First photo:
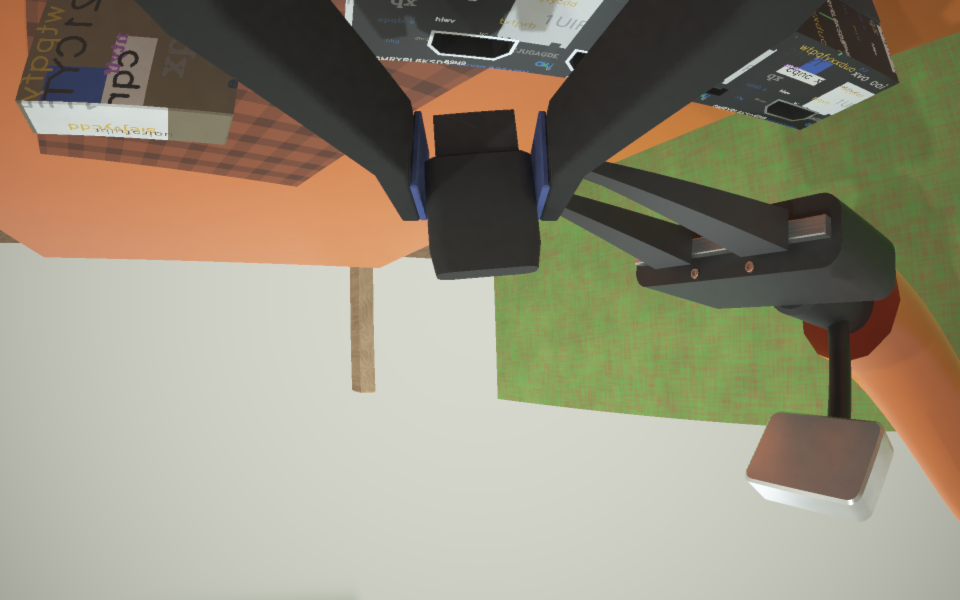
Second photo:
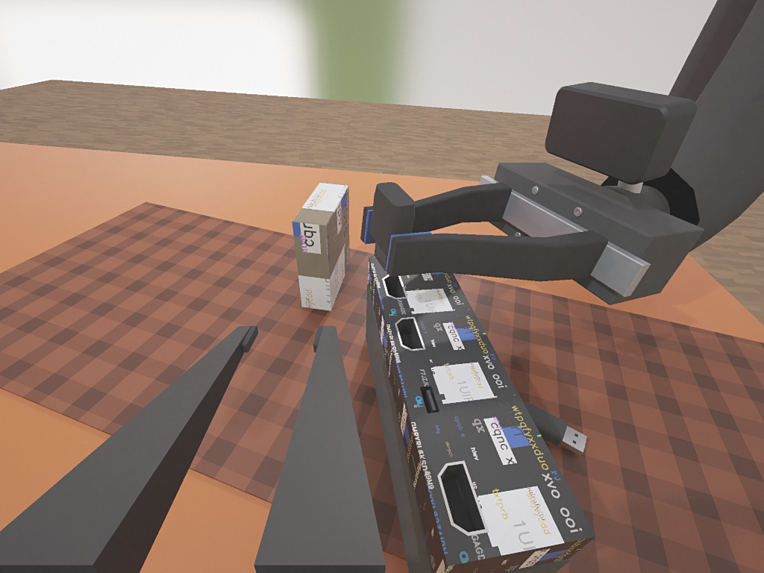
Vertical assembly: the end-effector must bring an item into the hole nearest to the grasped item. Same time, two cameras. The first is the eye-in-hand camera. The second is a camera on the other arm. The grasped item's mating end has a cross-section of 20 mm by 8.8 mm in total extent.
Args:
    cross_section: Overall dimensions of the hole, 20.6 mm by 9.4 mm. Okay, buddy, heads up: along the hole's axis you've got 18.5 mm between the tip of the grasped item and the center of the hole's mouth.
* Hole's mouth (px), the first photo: (471, 46)
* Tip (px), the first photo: (473, 119)
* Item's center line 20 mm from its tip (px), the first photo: (480, 192)
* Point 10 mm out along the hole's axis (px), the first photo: (472, 79)
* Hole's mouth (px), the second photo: (394, 286)
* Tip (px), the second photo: (386, 261)
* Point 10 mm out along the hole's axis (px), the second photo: (395, 272)
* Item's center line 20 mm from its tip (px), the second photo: (390, 230)
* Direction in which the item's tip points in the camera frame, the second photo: [-0.09, 0.75, 0.65]
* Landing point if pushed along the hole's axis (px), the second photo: (384, 288)
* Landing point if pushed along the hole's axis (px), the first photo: (471, 58)
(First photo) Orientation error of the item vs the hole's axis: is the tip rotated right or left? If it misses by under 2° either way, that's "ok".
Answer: Left
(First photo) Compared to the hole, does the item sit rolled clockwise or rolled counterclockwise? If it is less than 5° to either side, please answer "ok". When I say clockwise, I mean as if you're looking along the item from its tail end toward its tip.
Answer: Counterclockwise
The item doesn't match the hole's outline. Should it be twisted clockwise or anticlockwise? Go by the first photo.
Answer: clockwise
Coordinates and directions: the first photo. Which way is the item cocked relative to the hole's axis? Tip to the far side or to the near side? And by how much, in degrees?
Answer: 1.1° to the far side
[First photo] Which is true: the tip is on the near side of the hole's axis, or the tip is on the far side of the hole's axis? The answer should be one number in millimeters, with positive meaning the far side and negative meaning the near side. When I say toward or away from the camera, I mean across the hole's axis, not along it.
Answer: 5.9
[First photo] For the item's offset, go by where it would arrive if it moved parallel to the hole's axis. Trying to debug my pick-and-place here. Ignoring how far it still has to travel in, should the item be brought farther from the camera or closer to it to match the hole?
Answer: Closer
